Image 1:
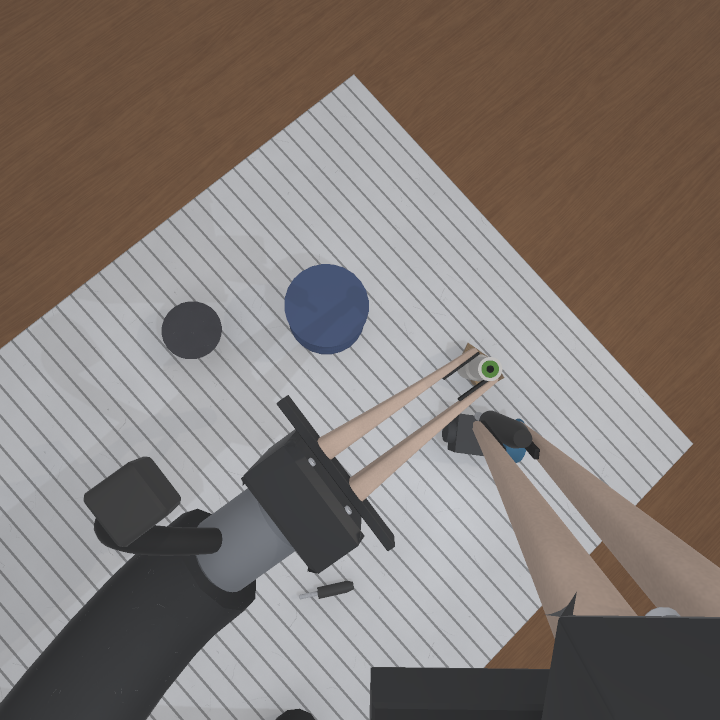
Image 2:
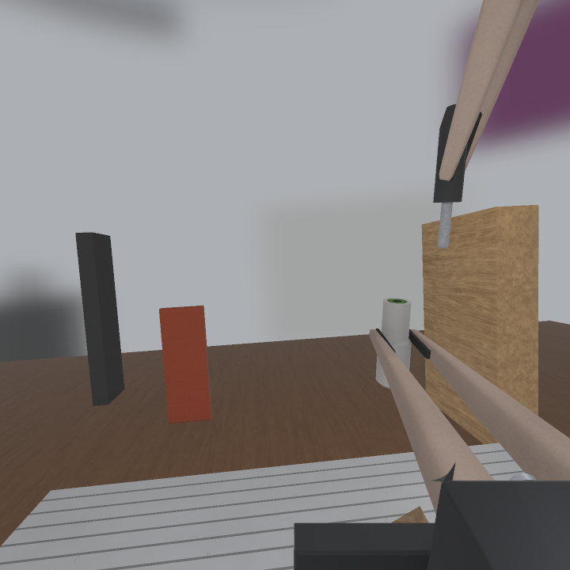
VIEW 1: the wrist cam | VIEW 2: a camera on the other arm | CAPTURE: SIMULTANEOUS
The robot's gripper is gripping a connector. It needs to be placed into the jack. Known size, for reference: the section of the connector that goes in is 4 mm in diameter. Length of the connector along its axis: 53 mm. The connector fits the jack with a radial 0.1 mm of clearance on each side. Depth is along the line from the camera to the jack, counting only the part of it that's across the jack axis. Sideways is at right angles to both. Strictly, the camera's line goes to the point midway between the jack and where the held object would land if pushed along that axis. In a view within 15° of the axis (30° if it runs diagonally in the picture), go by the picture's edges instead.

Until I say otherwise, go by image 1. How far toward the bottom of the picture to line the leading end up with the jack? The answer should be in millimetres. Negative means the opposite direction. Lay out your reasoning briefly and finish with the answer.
Leading end at [478, 415], jack at [490, 369]
Gap along the axis ≈ 28.7 mm
Pushed straight in, it lands at [462, 407]
Its miss has a component of 44.9 px toward the bottom of the picture
Scale that way ≈ 1.83 px/mm
Offset = 44.9 / 1.83 = 24.5 mm
Answer: -24.5
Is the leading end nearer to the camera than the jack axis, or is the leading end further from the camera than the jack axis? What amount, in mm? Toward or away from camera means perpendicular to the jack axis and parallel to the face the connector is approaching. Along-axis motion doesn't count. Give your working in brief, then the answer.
Image 1: leading end at [478, 415], jack at [490, 369]
Image 2: leading end at [442, 247], jack at [397, 301]
Let g be the gap along the axis, d the offset away from image 1's camera, and s the offset downward in image 1
s ≈ 24.6 mm
In image 1 it looks -2.9 mm out along the axis: 0.31 g + 0.94 d - 0.16 s = -2.9
In image 2 it looks 23.0 mm out along the axis: 0.97 g + 0.2 d - 0.13 s = 23.0
Solving: g = 28.7 mm, d = -8.4 mm
Answer: 8.4 mm nearer
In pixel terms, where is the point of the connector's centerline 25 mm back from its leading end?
[496, 424]
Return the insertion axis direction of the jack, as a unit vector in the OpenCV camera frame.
[0.00, -0.02, 1.00]
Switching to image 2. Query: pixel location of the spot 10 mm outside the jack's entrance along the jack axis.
[398, 281]
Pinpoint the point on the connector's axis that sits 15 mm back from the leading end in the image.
[446, 209]
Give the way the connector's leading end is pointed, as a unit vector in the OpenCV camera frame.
[0.01, 0.98, 0.20]
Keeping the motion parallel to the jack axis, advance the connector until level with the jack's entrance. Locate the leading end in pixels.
[436, 315]
